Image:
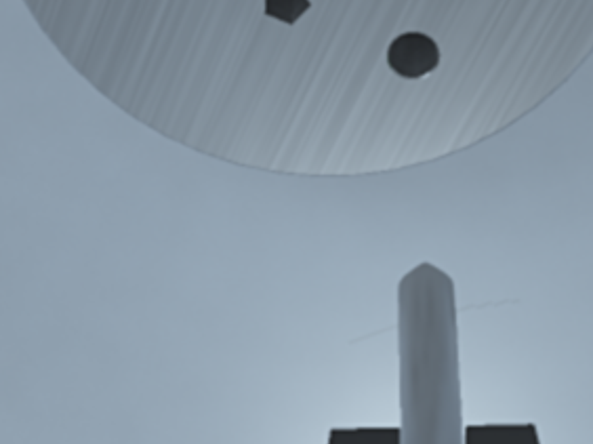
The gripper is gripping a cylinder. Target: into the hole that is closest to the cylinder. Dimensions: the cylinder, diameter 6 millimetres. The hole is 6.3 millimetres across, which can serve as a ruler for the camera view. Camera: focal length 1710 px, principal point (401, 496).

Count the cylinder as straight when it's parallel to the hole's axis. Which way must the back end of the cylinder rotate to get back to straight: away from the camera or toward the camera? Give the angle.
Toward the camera, 2°

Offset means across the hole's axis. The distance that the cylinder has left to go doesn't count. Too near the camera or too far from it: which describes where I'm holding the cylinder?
Too far from it.

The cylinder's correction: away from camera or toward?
Toward the camera.
